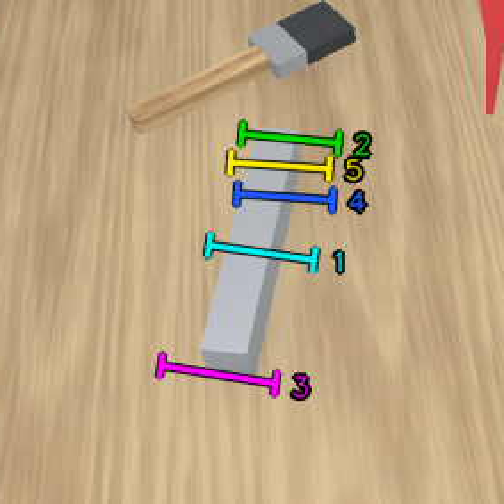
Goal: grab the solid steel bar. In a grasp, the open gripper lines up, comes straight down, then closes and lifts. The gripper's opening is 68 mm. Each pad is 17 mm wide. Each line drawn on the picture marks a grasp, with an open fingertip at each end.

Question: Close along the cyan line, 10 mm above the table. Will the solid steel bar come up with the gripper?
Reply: Yes
